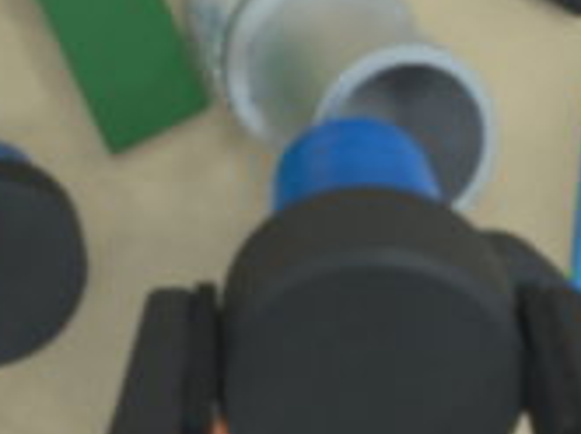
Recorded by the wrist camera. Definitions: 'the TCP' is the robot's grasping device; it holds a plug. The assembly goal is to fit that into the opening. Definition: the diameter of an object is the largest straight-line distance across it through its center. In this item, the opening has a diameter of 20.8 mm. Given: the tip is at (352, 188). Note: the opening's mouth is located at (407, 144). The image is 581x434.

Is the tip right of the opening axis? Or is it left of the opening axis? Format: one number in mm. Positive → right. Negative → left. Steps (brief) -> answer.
Tip at (352, 188), opening at (407, 144)
Gap along the axis ≈ 10.1 mm
Pushed straight in, it lands at (327, 157)
Its miss has a component of 79.8 px left
Scale that way ≈ 7.73 px/mm
Offset = 79.8 / 7.73 = 10.3 mm
Answer: -10.3

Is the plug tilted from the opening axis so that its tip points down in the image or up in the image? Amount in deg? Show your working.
Tip at (352, 188)
30 mm back along its center line: (370, 368)
If it were straight, that would be at (449, 311)
The difference has a component of 55.2 px down in the image
At about 10.38 px/mm, that's 55.2 / 10.38 = 5.3 mm
Its back end leans asin(5.3 / 30) = 10° that way, so its tip points up in the image
Answer: Up, 10 deg

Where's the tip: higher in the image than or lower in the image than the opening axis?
Lower

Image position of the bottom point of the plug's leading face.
(351, 258)

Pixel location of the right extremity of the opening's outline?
(484, 136)

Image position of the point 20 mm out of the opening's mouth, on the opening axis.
(469, 207)
